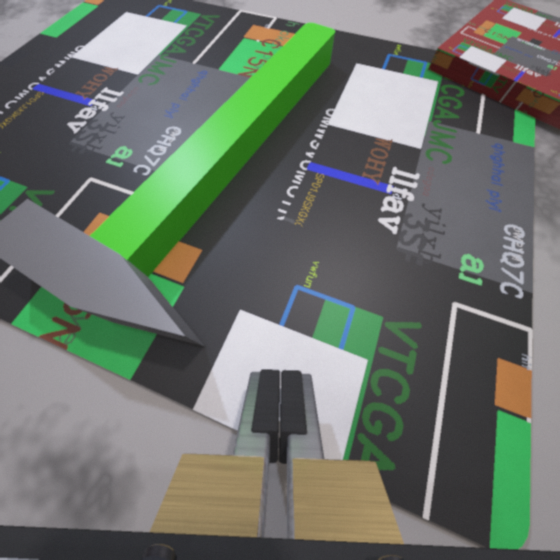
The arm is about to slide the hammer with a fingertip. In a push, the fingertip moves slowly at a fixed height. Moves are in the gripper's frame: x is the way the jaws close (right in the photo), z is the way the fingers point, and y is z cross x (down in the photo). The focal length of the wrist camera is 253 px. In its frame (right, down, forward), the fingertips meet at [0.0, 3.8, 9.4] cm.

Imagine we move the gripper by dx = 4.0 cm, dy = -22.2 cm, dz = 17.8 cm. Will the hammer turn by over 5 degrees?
No
